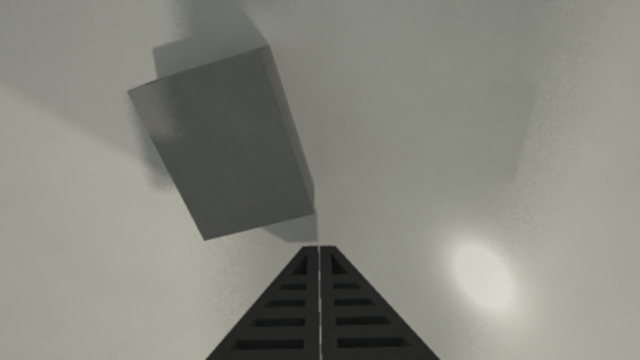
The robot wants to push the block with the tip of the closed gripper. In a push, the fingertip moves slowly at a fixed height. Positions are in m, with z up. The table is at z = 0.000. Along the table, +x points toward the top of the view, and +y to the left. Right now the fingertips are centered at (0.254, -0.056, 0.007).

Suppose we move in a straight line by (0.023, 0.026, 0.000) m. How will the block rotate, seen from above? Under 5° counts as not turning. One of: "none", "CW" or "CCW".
CW
